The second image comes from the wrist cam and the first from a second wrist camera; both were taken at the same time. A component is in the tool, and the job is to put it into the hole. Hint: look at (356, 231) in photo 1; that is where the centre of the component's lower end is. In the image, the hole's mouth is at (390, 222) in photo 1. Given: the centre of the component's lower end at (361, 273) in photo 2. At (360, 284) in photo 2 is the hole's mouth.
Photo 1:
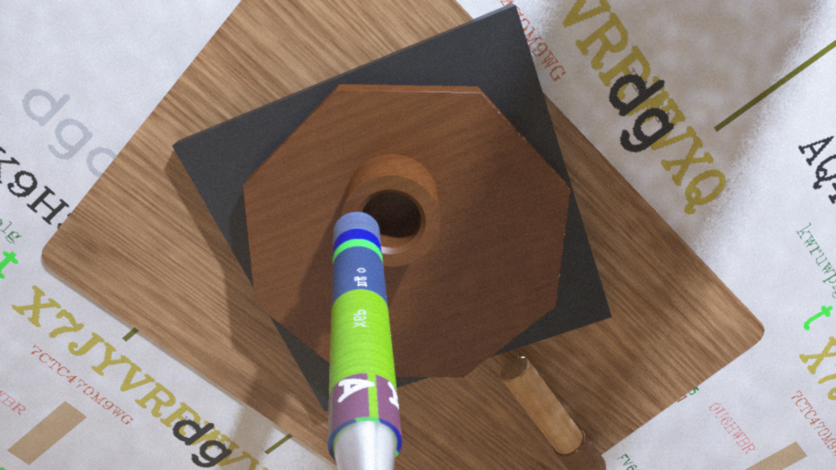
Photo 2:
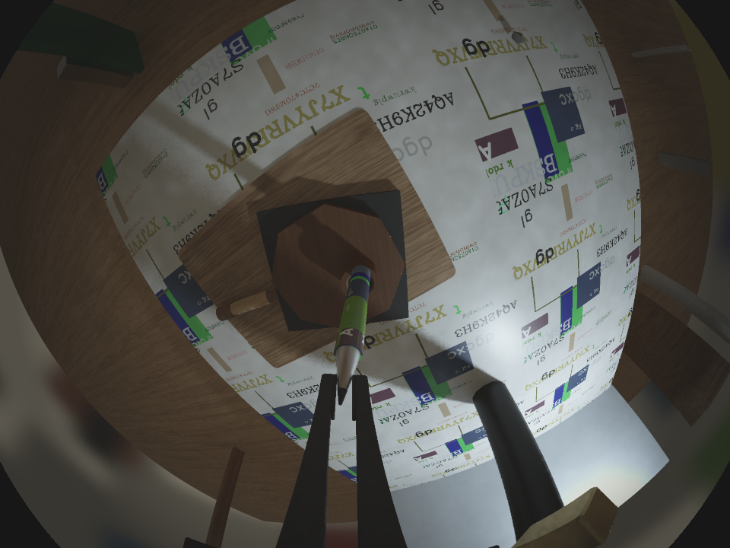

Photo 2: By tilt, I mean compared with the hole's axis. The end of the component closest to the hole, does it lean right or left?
It leans right.

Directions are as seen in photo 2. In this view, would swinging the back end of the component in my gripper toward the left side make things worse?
Yes

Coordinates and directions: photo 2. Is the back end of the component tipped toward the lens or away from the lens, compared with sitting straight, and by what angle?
Away from the lens, 4°

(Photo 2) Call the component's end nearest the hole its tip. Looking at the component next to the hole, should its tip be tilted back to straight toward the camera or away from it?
Its tip should be tilted back away from the camera.
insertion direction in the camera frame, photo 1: [-0.01, -0.41, 0.91]
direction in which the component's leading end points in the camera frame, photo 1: [-0.11, -0.48, 0.87]
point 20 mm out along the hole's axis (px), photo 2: (360, 294)
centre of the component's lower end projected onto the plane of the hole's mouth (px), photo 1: (357, 228)

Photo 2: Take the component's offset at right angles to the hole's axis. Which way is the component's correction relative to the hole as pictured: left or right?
Left

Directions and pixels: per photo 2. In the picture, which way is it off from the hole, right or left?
right
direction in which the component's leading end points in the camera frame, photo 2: [0.06, -0.45, 0.89]
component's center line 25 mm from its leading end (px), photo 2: (358, 287)

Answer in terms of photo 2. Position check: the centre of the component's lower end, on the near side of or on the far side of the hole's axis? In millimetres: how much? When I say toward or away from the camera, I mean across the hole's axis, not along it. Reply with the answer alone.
near side, 12.8 mm

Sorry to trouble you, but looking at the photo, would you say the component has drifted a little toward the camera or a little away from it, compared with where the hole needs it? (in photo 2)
toward
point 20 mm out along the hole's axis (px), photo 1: (389, 245)
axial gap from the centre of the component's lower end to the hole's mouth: 2.8 mm
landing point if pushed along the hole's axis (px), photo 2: (361, 272)

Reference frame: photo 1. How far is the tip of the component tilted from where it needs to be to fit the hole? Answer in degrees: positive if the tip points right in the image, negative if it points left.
-6°

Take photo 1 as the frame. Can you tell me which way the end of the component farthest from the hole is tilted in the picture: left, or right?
Right

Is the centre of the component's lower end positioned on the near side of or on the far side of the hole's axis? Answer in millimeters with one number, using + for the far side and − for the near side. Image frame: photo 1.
+4.0
